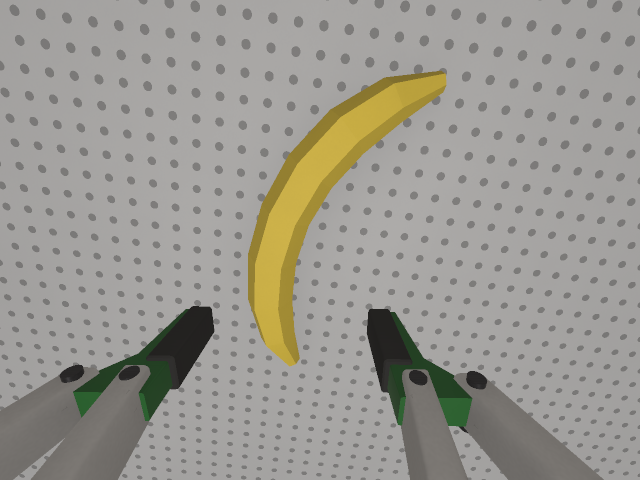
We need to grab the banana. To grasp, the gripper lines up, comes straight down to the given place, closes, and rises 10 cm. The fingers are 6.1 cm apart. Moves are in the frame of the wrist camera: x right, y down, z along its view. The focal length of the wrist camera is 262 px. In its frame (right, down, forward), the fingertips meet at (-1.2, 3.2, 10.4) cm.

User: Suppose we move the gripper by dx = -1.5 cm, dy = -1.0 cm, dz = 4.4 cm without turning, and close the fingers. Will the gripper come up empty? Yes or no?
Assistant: No

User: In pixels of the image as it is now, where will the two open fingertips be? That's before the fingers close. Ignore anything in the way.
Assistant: (218, 277) and (326, 279)

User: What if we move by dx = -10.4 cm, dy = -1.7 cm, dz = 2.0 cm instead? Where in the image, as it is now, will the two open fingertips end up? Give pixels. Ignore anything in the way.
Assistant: (10, 270) and (138, 272)

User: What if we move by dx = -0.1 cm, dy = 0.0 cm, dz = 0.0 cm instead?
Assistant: (211, 319) and (365, 321)

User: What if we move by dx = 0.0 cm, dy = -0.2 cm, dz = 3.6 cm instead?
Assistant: (241, 296) and (355, 297)

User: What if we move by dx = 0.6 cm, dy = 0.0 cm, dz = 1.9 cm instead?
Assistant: (242, 307) and (372, 309)

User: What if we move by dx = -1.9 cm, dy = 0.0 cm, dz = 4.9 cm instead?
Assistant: (214, 294) and (319, 295)
